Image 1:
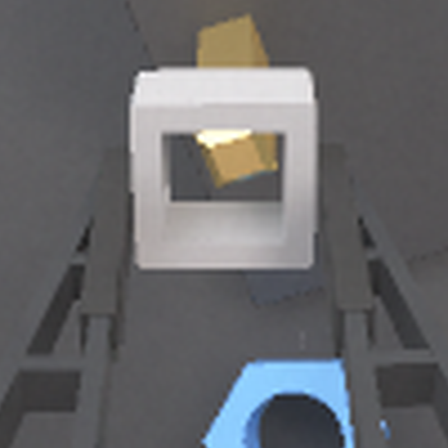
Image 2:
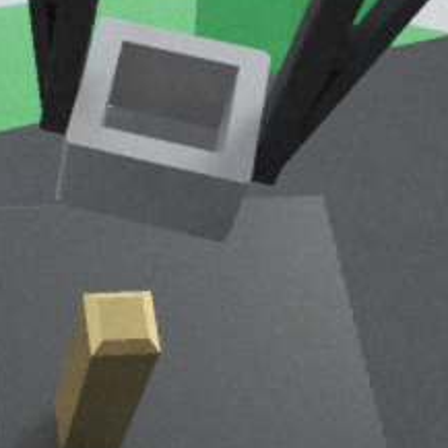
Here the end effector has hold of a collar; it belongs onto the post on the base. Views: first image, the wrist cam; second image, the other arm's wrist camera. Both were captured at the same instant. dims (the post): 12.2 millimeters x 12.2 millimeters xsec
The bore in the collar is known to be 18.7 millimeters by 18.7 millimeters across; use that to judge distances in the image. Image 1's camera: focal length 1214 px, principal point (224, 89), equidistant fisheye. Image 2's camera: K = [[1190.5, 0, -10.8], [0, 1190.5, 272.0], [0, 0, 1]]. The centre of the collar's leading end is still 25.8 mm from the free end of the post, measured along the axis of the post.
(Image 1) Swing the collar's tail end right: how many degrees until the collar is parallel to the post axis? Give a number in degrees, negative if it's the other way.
1
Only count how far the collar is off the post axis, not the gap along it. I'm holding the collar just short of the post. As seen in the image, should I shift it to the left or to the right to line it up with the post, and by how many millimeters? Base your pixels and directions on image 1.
To the right, 1.9 mm
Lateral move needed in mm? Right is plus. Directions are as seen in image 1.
1.9 mm
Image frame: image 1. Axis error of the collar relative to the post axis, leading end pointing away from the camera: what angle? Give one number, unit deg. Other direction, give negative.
5
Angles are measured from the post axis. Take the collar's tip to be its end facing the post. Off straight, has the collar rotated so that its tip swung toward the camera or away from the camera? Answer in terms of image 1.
Away from the camera
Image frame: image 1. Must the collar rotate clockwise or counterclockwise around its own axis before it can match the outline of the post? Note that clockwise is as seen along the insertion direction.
Counterclockwise
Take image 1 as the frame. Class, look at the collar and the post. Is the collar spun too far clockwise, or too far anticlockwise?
clockwise
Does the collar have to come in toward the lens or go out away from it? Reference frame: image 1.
out
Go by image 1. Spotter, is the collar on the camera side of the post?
Yes
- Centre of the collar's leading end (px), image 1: (225, 149)
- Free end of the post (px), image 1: (236, 158)
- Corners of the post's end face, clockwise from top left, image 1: (208, 146), (250, 133), (264, 169), (223, 182)
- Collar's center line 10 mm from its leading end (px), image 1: (224, 175)
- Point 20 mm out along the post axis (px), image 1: (238, 214)
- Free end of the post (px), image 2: (123, 318)
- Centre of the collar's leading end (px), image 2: (154, 158)
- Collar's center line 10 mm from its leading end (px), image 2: (165, 117)
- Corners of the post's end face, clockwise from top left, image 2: (97, 298), (142, 296), (149, 337), (102, 340)
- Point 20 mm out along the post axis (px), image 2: (142, 261)
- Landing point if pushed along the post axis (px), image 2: (129, 239)
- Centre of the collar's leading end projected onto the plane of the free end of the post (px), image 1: (224, 81)
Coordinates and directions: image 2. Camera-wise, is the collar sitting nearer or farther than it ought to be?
farther
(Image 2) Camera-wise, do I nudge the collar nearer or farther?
nearer
